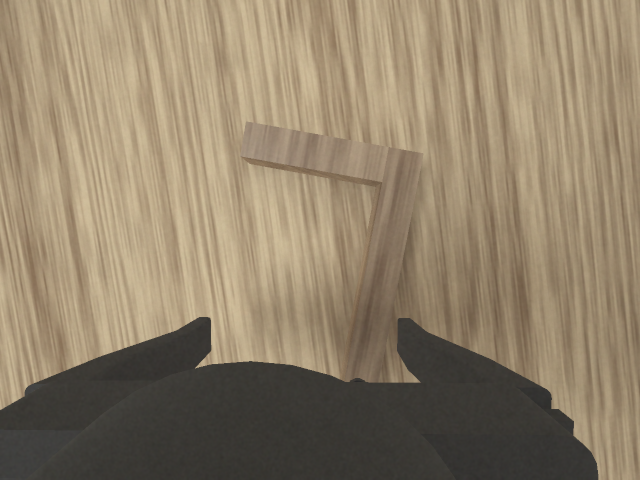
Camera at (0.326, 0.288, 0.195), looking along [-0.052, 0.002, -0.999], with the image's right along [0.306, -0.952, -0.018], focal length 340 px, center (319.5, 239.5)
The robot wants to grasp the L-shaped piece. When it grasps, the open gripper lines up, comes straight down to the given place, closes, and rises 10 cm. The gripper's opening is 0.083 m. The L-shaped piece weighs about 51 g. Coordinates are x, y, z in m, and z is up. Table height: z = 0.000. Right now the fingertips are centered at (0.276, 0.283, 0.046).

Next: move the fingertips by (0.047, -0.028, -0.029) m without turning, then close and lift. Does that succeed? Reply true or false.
true

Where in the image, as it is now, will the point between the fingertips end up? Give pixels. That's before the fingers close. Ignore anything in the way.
(385, 248)

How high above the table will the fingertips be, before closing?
0.017 m
